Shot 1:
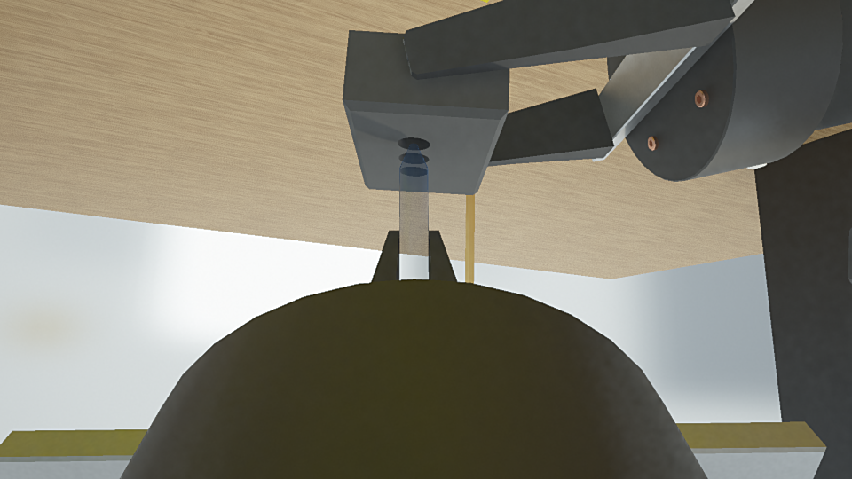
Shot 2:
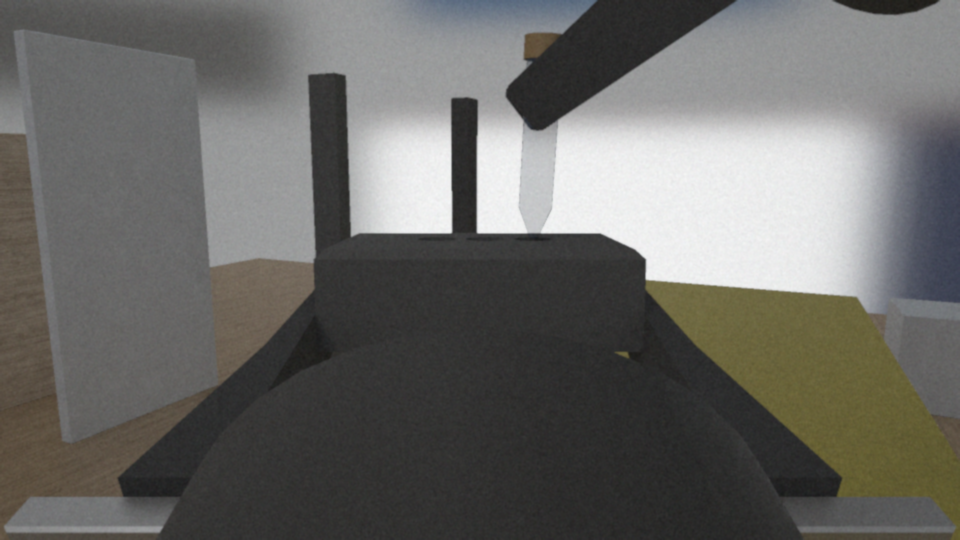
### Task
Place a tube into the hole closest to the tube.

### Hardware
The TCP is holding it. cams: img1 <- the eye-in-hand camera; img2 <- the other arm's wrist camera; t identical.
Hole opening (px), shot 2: (533, 238)
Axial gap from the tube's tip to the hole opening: 0 mm
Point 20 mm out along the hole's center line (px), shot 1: (409, 209)
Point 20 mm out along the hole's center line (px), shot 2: (534, 157)
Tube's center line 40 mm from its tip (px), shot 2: (543, 69)
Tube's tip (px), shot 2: (533, 238)
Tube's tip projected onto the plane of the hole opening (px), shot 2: (533, 238)
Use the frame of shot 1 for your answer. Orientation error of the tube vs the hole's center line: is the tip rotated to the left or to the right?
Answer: Left
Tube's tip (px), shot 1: (413, 144)
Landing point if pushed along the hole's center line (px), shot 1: (413, 144)
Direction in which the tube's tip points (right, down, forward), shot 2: [-0.04, 0.98, 0.21]
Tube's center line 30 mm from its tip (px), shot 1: (414, 243)
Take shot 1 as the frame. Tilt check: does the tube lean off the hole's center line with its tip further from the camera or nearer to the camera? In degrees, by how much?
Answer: Further, 3°
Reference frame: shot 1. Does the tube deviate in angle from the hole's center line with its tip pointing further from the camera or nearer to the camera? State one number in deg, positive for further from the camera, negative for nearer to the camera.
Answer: 3
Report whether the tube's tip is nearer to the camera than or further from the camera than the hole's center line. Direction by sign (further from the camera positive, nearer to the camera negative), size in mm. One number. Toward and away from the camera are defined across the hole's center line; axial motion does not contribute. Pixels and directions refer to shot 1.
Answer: 0
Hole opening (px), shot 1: (413, 144)
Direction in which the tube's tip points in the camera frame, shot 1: [-0.01, -0.97, 0.26]
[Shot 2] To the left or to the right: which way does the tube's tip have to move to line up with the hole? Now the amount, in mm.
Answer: 0 mm
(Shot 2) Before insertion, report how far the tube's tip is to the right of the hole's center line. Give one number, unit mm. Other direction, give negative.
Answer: 0
